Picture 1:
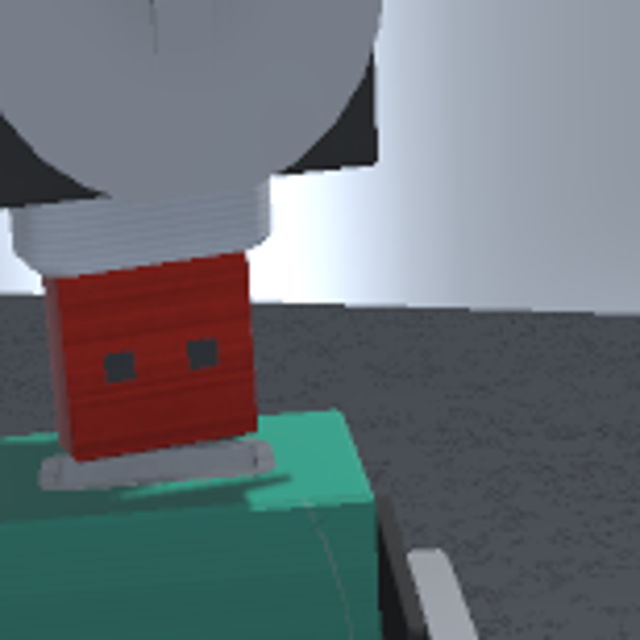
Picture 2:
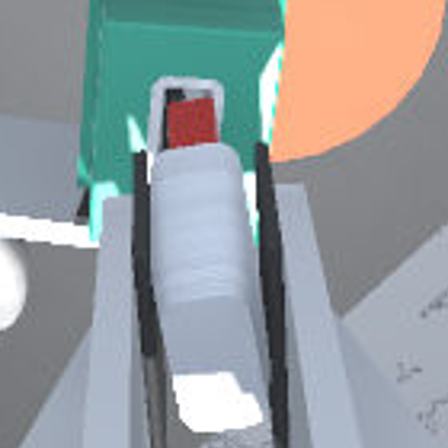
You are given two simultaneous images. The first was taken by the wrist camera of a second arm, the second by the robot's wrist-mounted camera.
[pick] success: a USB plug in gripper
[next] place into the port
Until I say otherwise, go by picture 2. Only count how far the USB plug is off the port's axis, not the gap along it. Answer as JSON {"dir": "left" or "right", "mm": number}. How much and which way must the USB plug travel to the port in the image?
{"dir": "left", "mm": 1.7}
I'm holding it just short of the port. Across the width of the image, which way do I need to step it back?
To the left.
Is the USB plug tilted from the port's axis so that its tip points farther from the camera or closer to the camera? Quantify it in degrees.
0 deg
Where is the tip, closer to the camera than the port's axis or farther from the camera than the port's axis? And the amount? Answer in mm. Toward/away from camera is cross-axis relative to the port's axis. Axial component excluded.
0.5 mm farther
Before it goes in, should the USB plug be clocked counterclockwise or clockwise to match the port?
clockwise
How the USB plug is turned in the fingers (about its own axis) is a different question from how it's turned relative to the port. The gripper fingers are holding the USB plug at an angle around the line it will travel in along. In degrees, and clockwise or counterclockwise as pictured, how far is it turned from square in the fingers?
6 degrees, counterclockwise
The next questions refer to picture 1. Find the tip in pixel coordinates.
(158, 439)
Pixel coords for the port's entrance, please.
(156, 464)
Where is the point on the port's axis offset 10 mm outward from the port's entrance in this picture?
(144, 307)
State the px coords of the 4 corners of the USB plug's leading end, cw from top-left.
(57, 445), (236, 415), (260, 434), (75, 465)
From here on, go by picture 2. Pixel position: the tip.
(200, 152)
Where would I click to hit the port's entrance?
(182, 143)
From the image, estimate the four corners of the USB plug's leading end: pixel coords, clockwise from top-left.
(167, 102), (212, 94), (232, 199), (188, 206)
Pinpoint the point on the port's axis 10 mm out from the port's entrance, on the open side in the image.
(185, 194)
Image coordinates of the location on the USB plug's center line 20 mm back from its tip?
(207, 260)
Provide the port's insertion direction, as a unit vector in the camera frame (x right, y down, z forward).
[0.00, -0.52, 0.85]
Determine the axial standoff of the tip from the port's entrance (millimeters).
1.1
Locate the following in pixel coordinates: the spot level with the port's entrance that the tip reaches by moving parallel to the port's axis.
(200, 146)
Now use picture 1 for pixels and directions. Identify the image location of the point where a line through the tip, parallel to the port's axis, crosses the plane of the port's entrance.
(159, 455)
